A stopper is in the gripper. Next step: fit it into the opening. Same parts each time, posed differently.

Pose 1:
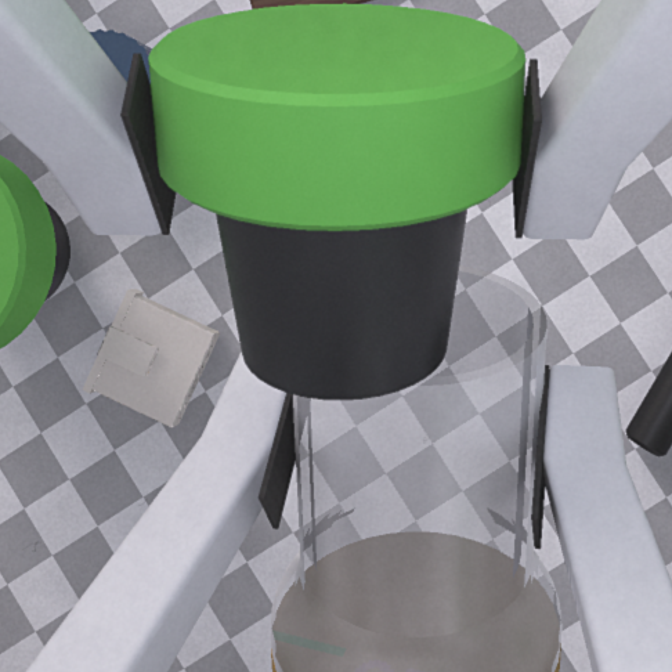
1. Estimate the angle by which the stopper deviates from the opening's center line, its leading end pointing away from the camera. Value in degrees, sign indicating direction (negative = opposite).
1
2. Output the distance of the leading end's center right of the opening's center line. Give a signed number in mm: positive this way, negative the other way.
-10.3
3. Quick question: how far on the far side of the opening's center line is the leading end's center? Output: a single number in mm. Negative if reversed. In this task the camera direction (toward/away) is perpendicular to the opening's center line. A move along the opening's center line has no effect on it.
-7.9
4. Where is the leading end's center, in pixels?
(345, 343)

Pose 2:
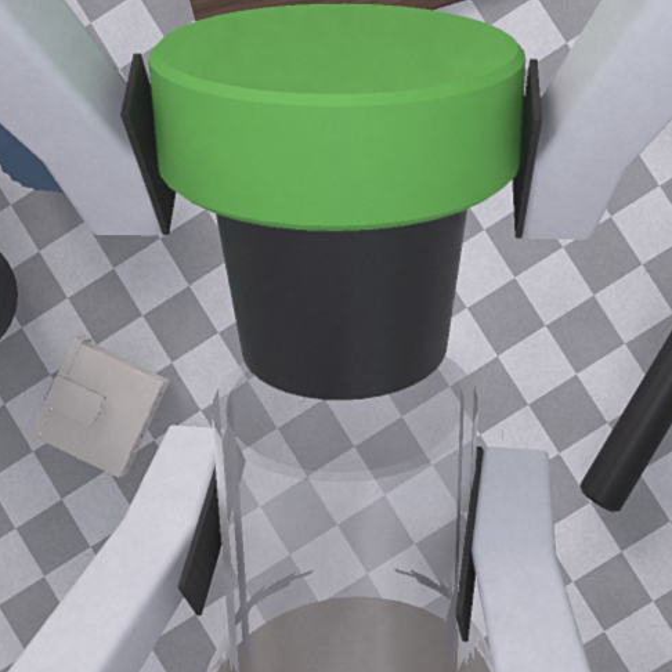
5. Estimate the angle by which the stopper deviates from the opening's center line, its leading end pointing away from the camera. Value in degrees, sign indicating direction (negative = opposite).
0
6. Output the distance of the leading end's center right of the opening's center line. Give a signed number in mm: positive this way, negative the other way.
0.0
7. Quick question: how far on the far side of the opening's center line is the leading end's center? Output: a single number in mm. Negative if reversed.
0.0
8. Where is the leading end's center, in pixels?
(345, 343)

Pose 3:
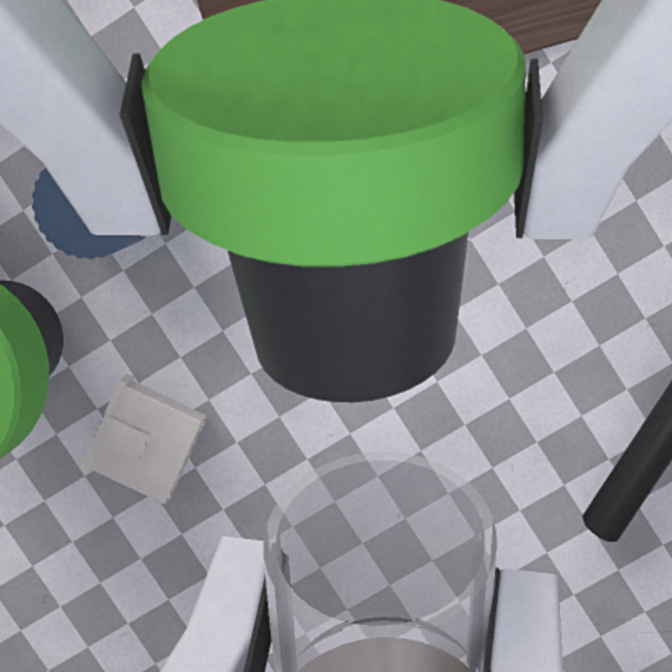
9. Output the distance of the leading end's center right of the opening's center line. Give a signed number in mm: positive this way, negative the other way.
-3.1
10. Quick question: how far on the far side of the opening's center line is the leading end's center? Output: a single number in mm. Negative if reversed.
1.0
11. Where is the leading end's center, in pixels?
(356, 334)

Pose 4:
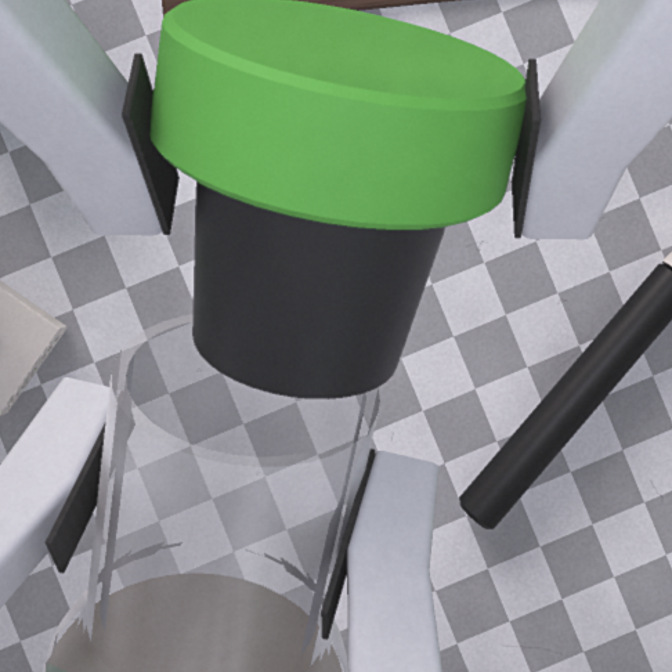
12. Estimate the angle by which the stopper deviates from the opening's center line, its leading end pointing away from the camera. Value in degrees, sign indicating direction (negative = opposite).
-3
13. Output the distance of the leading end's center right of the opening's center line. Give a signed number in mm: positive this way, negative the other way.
5.5
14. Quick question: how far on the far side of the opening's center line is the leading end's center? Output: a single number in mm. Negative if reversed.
-1.4
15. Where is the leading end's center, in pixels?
(297, 343)

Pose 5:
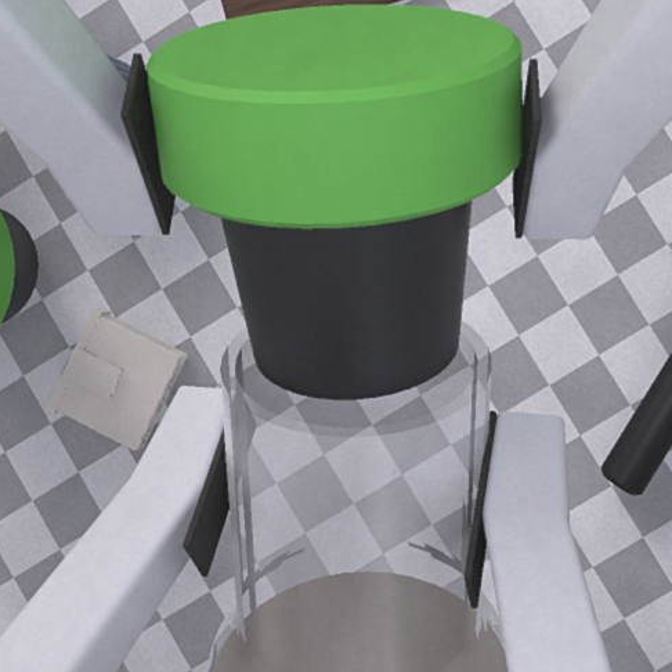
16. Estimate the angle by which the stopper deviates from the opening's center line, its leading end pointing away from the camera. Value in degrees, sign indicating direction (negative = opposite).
0
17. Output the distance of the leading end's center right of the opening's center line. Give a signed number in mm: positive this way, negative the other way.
0.0
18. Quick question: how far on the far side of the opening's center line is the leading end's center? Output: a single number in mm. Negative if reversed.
0.1
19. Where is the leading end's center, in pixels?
(357, 344)

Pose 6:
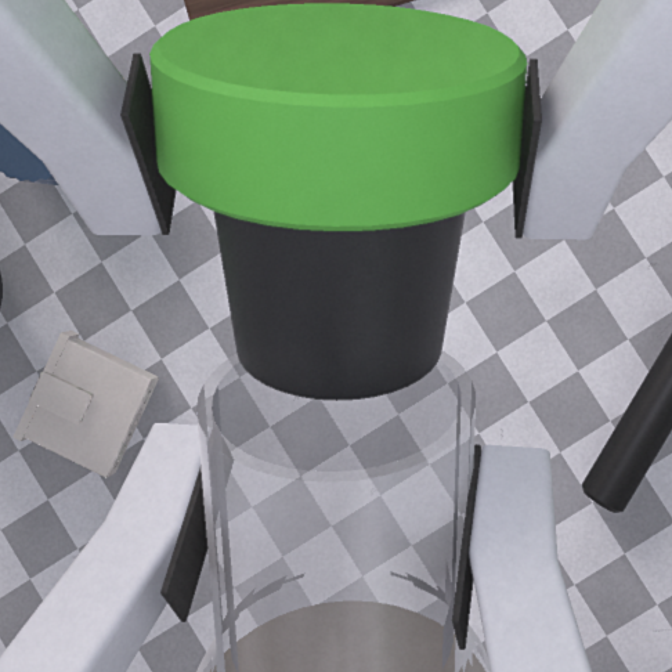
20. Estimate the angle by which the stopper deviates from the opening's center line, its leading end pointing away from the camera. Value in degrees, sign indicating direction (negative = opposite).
0
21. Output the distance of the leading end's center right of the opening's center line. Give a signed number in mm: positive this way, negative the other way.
0.5
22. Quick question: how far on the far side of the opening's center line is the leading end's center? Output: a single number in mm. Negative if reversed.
5.5
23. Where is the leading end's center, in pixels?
(340, 343)

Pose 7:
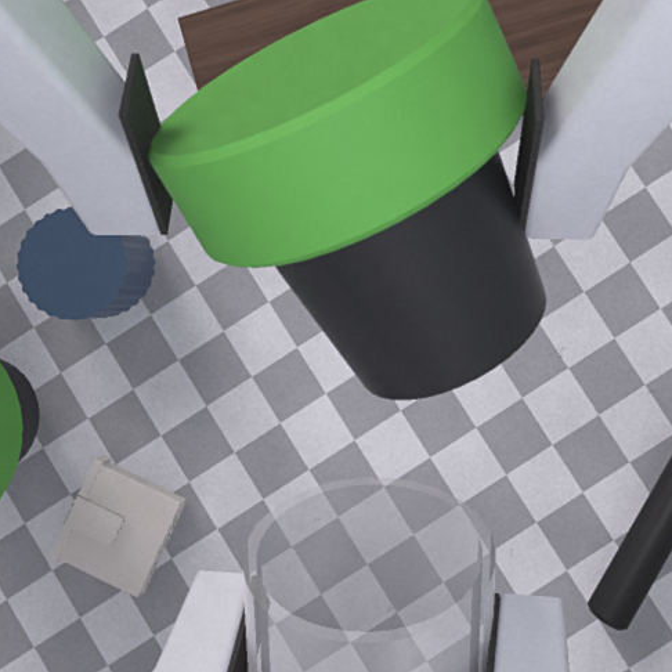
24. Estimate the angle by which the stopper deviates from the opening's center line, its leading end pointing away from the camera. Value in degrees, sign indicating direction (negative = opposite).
4
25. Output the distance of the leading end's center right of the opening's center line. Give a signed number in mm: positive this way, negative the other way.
11.3
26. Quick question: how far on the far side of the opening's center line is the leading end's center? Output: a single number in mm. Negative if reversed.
1.2
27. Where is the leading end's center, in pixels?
(451, 331)

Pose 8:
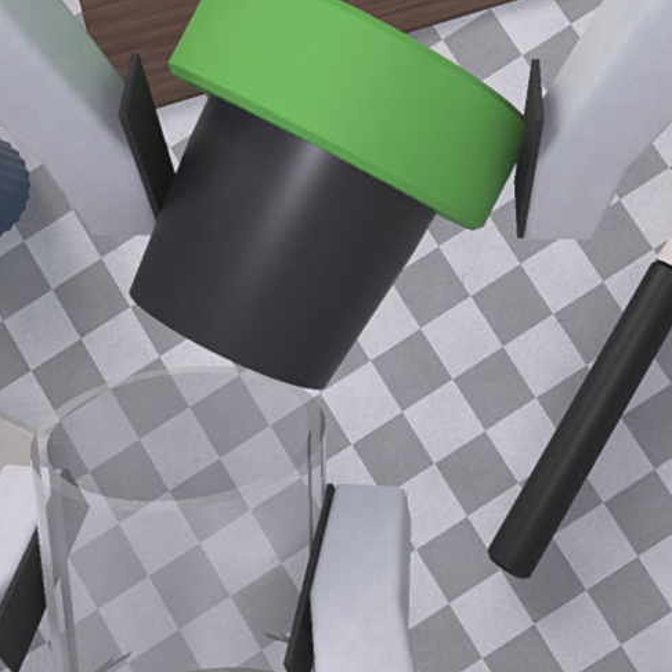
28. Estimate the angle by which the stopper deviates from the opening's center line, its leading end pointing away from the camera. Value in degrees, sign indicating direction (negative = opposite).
-12
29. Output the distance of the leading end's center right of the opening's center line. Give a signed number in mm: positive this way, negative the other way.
6.6
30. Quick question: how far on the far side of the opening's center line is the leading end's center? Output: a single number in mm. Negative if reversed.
1.6
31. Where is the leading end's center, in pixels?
(229, 337)
